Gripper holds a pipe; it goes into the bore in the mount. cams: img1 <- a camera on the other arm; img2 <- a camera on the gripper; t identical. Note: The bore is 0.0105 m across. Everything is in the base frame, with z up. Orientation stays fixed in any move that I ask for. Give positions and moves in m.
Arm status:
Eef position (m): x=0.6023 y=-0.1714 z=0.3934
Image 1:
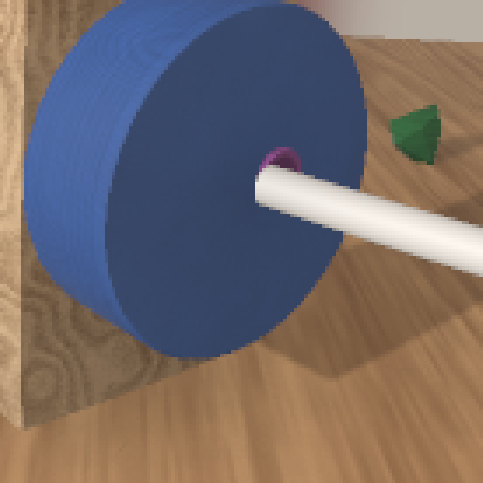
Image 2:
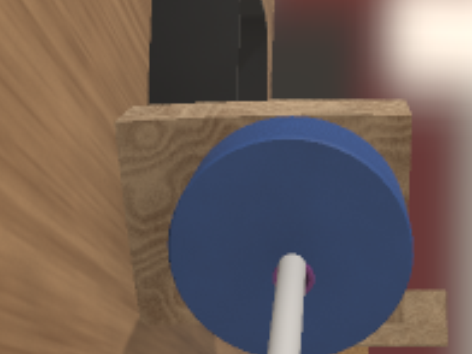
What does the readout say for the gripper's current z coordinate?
0.3934 m
